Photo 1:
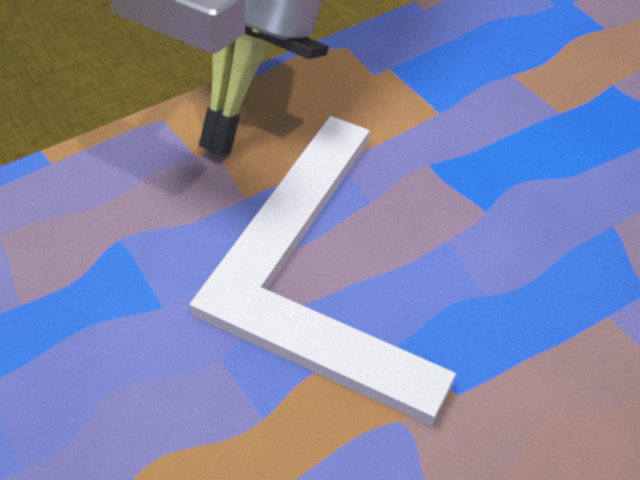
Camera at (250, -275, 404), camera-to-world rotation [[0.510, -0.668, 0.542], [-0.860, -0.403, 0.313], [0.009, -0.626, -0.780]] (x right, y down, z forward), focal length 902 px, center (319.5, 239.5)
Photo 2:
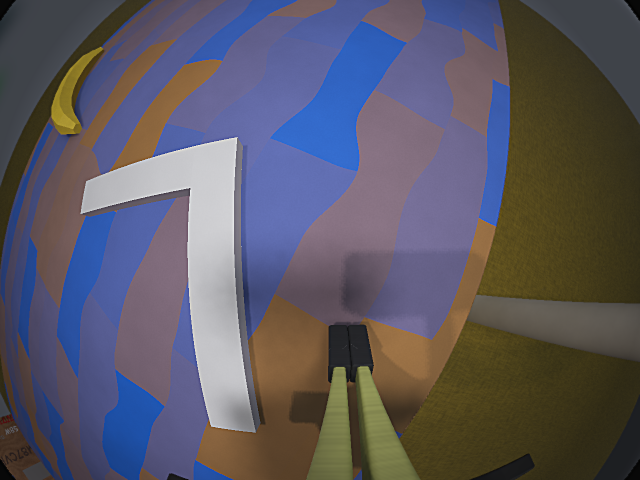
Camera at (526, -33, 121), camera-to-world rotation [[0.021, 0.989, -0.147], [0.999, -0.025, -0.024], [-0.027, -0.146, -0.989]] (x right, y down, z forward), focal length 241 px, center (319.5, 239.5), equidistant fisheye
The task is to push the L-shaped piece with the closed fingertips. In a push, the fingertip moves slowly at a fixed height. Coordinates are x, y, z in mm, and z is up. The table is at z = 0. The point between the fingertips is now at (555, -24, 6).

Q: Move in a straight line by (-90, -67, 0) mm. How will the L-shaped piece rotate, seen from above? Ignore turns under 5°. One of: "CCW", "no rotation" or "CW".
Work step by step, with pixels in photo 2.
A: The push goes from (346, 333) to (220, 165).
In photo 2, it goes mostly up.
The center of mass is at (171, 238).
The push's line passes right of the center of mass.
Pushing up, right of the center of mass, turns it counterclockwise.
Answer: CCW

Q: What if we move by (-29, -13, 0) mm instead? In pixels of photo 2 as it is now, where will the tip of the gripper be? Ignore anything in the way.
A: (318, 274)

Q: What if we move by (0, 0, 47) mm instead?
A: (359, 370)

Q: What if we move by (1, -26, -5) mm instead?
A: (294, 333)
